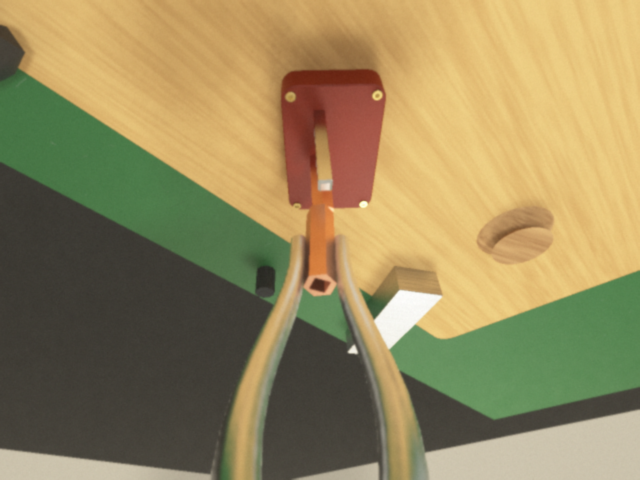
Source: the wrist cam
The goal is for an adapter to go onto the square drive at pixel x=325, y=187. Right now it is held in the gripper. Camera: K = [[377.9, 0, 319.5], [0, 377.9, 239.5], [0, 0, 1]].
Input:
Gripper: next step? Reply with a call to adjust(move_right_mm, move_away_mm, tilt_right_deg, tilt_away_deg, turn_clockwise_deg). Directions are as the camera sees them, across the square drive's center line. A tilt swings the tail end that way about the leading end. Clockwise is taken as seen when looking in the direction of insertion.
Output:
adjust(3.4, -13.8, 2, 10, -21)

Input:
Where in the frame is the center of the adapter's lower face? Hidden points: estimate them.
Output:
(319, 213)

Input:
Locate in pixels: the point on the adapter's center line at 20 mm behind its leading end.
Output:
(319, 241)

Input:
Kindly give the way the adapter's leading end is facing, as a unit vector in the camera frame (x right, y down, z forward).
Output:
[0.00, -0.64, 0.76]

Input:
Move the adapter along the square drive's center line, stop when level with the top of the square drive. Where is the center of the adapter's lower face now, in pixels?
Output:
(319, 209)
